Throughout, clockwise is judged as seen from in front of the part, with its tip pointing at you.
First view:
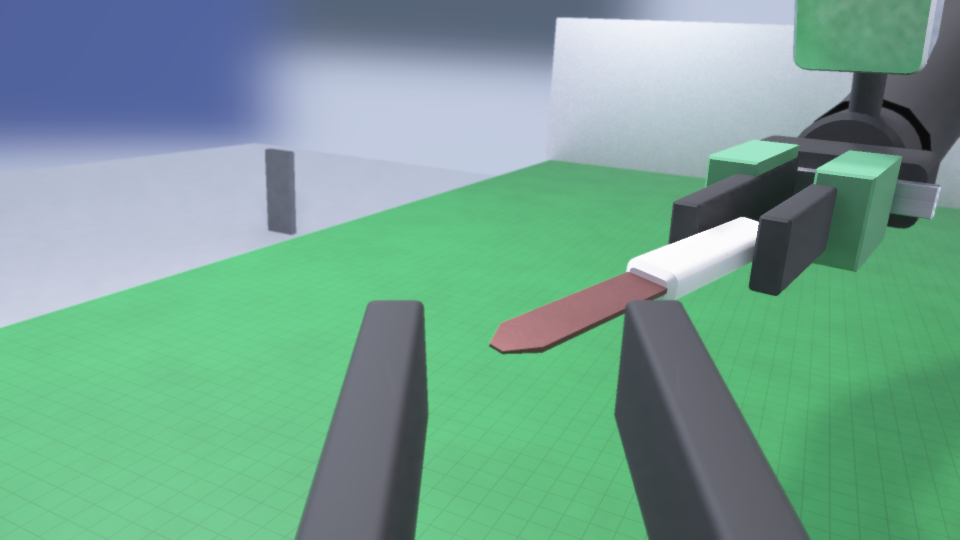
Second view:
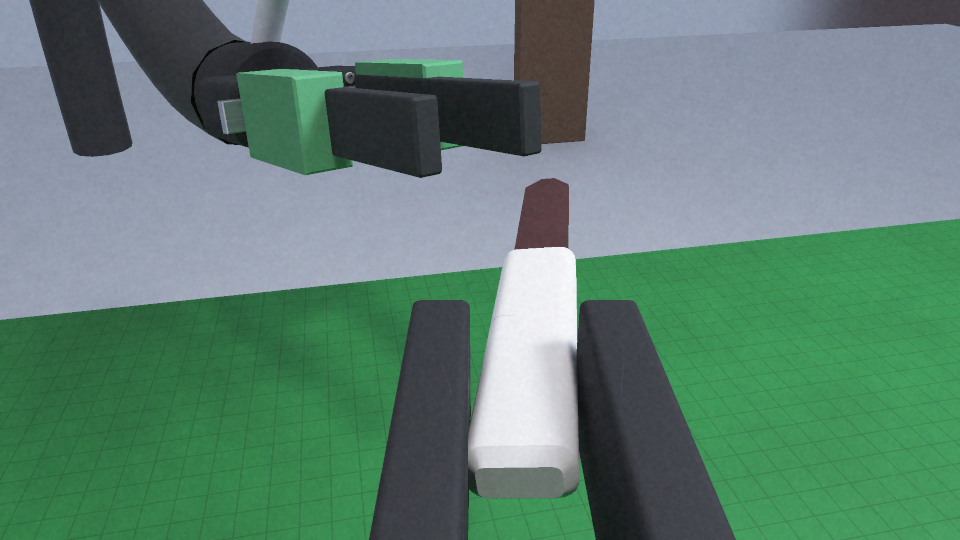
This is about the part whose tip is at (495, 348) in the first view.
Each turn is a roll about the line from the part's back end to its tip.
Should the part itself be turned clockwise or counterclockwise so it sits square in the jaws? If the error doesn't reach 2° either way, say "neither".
Counterclockwise

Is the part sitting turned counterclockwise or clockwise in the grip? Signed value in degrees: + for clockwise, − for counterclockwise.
+7
